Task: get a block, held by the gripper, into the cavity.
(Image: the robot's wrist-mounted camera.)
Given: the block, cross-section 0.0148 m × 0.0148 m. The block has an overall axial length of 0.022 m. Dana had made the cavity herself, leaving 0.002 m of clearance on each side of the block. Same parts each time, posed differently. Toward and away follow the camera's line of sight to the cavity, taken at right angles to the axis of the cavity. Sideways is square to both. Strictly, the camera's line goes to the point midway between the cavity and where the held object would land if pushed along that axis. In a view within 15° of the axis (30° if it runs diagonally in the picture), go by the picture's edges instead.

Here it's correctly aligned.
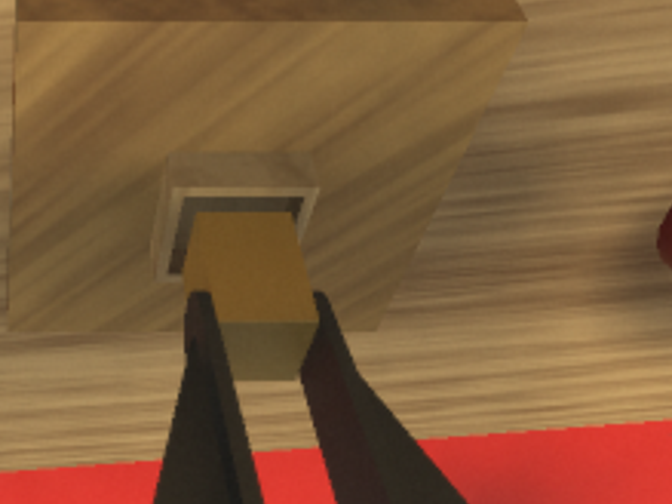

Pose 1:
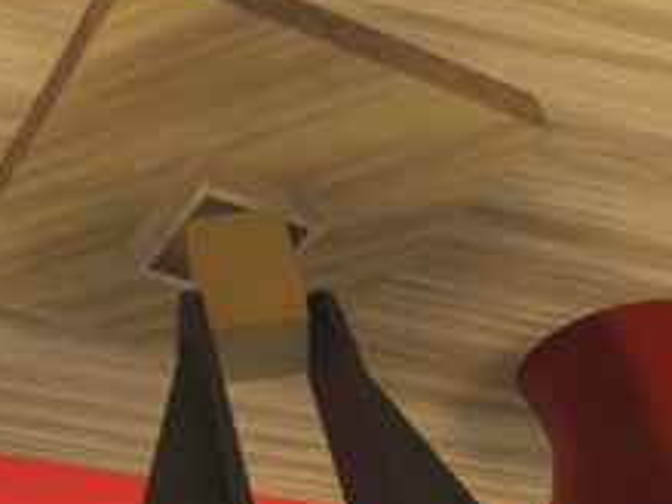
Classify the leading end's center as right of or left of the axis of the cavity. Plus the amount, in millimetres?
1.3 mm right
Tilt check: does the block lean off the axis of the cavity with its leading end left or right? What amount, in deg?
2.1° left
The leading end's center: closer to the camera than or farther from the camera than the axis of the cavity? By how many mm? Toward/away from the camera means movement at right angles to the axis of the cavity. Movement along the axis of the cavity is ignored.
1.8 mm closer
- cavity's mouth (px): (226, 249)
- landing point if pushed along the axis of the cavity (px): (234, 241)

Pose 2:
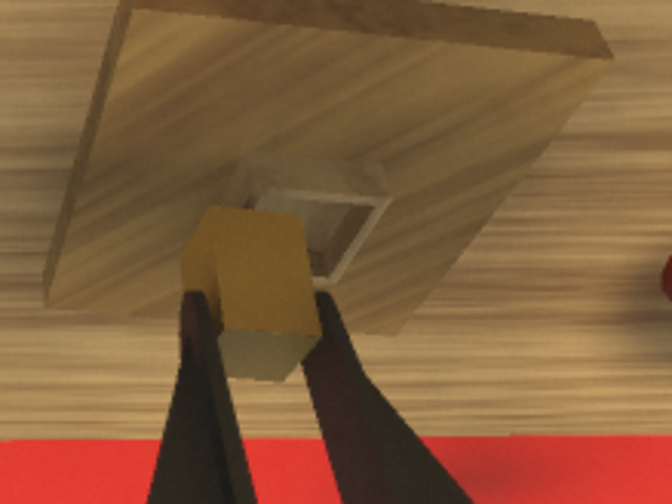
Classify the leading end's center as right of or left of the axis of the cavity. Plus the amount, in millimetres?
8.9 mm left
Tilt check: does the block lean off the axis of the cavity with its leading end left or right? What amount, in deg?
2.2° right
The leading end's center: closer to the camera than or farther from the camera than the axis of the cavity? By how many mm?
7.6 mm closer
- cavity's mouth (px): (296, 238)
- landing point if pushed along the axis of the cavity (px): (235, 221)

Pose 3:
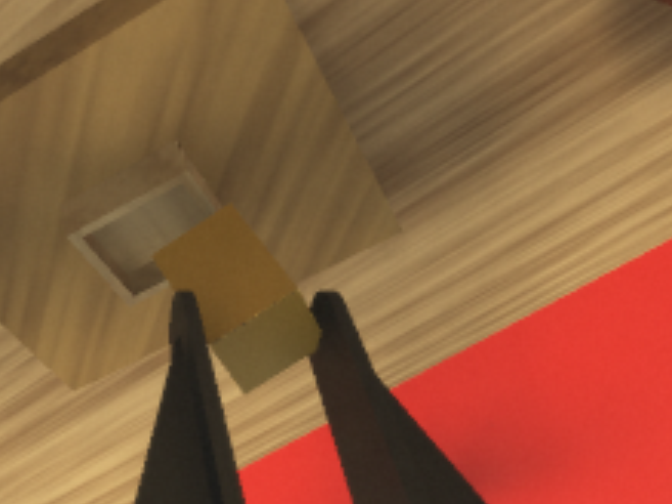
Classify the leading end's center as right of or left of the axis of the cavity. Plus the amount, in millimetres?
7.2 mm right
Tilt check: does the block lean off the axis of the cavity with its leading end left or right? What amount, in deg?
10.7° left
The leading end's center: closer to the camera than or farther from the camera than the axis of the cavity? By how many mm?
1.3 mm closer
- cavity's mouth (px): (156, 243)
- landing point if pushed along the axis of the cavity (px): (195, 223)

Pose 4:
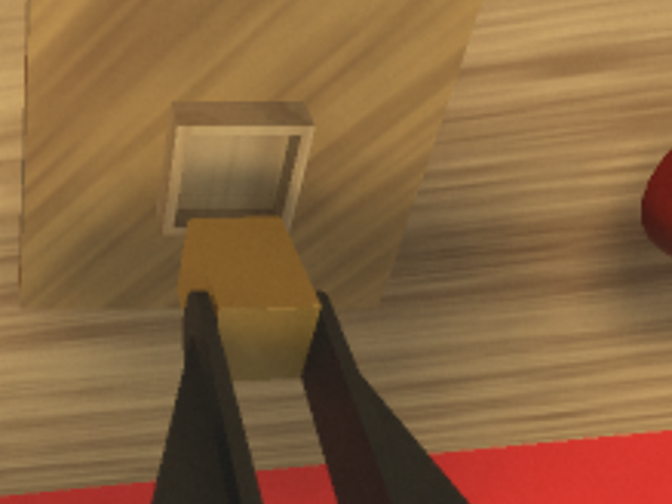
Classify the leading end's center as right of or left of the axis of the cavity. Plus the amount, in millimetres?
4.7 mm left
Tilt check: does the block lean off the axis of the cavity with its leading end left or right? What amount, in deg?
2.6° left
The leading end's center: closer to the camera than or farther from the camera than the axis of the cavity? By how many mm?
2.5 mm farther
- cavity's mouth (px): (235, 183)
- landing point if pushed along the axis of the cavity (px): (212, 202)

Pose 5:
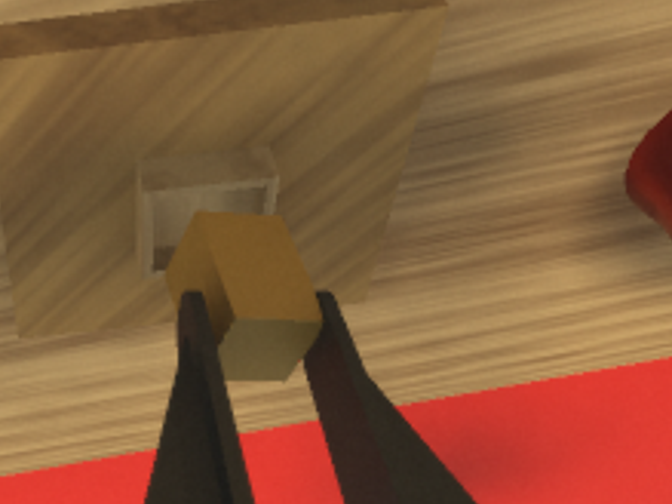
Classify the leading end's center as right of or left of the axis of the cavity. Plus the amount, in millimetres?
1.6 mm right
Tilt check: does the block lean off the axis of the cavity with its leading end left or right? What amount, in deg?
4.6° left
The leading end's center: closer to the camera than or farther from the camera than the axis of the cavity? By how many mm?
8.6 mm closer
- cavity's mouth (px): (207, 230)
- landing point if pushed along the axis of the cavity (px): (208, 195)

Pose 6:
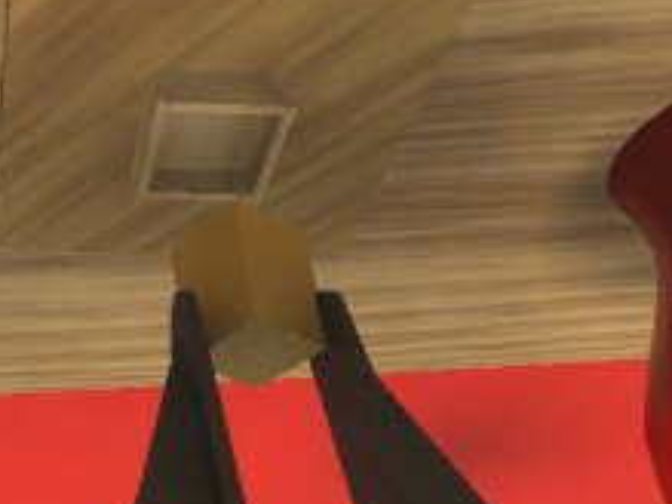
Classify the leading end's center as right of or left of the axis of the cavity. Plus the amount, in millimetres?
1.3 mm right
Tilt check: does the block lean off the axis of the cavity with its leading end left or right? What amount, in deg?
1.1° right
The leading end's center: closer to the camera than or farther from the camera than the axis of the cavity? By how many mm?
2.0 mm farther
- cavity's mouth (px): (211, 154)
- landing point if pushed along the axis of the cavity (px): (221, 161)

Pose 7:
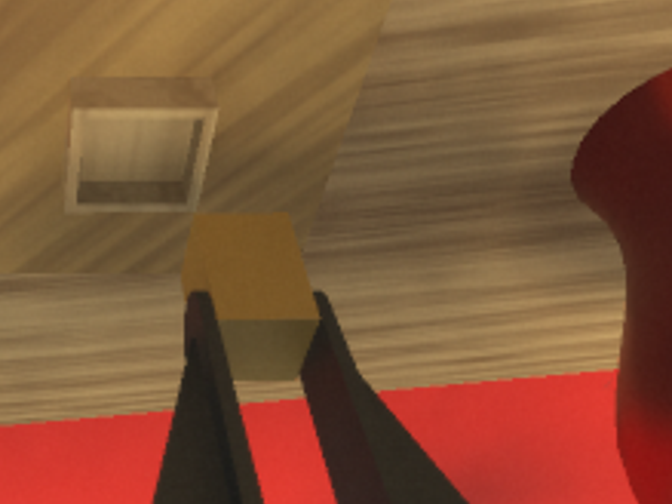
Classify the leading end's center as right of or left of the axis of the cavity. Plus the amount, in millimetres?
12.3 mm right
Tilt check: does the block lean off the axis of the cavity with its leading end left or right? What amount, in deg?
0.7° left
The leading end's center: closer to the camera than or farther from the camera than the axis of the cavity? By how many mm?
11.6 mm farther
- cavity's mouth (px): (137, 163)
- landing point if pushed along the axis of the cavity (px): (221, 197)
